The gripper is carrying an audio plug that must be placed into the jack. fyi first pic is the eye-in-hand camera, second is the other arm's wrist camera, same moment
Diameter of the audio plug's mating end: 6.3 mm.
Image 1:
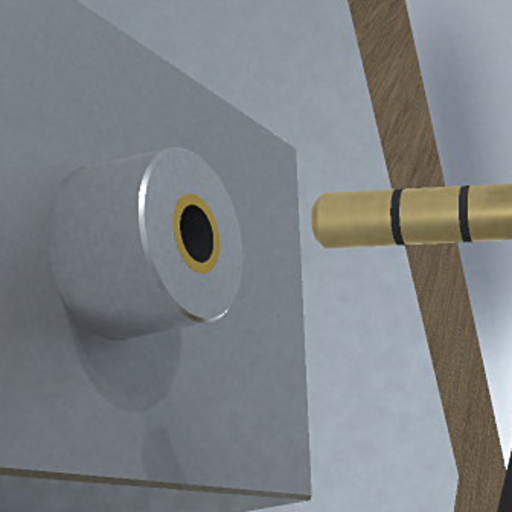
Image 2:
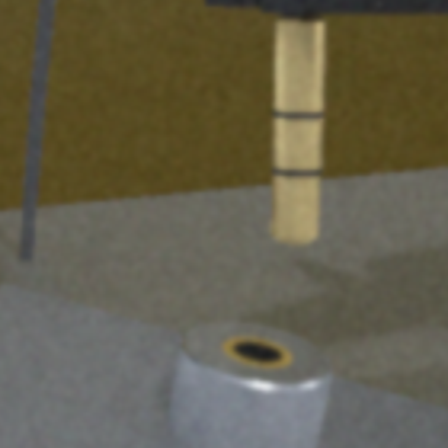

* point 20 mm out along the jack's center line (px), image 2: (285, 213)
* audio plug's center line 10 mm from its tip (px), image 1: (405, 216)
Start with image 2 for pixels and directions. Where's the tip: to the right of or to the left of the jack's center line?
right
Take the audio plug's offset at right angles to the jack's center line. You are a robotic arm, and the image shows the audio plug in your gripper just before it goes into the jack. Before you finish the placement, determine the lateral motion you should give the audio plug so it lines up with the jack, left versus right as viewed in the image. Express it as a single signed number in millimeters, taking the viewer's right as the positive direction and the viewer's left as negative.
-1.9 mm
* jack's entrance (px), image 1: (196, 233)
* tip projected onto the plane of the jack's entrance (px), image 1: (189, 248)
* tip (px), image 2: (294, 241)
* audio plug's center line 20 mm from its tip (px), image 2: (299, 90)
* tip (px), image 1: (317, 221)
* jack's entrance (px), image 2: (257, 352)
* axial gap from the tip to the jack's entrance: 15.9 mm
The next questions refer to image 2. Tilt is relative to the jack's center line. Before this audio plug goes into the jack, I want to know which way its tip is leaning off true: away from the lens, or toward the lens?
Toward the lens
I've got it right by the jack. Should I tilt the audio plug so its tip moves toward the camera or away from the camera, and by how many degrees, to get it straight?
Tip away from the camera, 8°
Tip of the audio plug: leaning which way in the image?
Right
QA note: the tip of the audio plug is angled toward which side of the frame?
Right
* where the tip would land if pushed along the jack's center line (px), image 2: (272, 349)
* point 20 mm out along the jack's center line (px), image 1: (355, 199)
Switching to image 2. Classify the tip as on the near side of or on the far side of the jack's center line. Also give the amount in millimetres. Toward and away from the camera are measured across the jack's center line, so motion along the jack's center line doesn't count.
1.9 mm to the far side
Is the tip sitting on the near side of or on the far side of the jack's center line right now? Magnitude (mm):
1.9 mm to the far side
